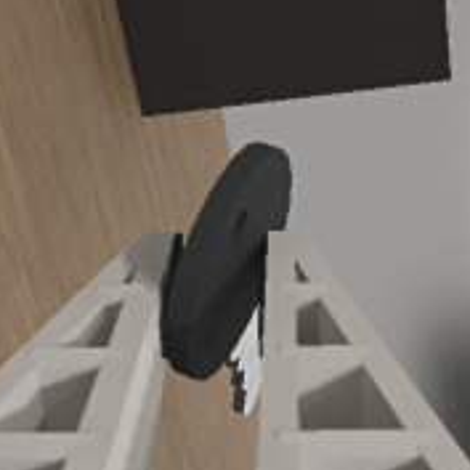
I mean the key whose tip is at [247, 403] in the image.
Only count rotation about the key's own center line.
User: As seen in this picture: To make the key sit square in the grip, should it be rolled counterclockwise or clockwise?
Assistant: Counterclockwise
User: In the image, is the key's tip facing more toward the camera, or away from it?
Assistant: Away
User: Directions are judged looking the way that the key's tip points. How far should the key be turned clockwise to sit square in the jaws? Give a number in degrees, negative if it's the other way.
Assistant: -24
